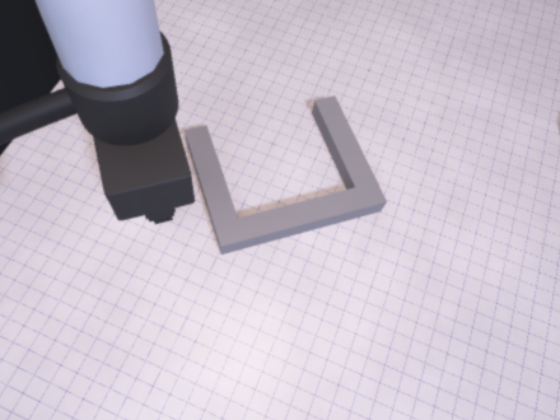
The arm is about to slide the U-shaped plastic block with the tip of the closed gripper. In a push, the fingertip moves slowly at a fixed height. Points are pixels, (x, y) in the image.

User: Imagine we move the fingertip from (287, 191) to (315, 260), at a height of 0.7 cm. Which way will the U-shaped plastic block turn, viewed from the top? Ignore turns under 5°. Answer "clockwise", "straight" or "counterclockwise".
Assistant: straight
